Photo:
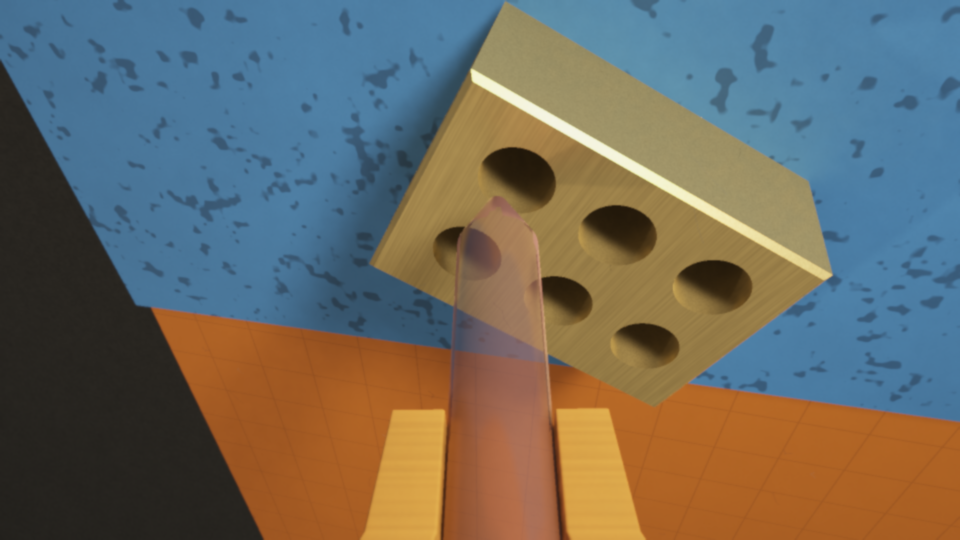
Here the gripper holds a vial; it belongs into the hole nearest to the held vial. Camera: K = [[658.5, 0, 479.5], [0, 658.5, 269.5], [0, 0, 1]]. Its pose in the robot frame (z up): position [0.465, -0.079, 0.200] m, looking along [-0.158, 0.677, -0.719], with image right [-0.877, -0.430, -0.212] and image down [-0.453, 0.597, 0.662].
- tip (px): (497, 203)
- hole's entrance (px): (516, 181)
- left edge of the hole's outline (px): (478, 169)
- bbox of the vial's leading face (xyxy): [487, 195, 506, 210]
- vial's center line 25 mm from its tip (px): (497, 264)
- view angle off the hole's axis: 36°
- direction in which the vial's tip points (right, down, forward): [0.01, -0.68, 0.74]
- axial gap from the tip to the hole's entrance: 8.8 mm
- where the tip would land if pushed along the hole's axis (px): (503, 185)
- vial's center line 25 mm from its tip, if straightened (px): (477, 263)
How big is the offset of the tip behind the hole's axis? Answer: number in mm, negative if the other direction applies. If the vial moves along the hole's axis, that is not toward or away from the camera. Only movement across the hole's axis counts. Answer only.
2.6
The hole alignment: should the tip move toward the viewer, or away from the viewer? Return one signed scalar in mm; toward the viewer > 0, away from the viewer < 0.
2.6
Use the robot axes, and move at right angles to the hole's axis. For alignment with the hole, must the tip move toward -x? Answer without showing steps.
yes
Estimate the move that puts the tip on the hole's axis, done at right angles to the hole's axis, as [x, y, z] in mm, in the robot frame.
[-2.6, -3.3, 0.0]
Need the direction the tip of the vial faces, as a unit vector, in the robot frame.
[0.18, 0.09, -0.98]
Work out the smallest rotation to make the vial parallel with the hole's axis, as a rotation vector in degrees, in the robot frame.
[-5, 10, 0]
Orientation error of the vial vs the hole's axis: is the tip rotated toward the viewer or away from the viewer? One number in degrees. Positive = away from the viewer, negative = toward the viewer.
3
